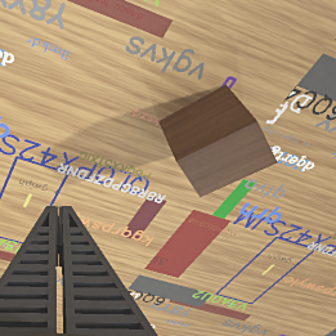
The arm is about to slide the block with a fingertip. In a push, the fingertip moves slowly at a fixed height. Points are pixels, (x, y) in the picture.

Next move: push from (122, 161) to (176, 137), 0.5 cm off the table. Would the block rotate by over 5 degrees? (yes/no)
no
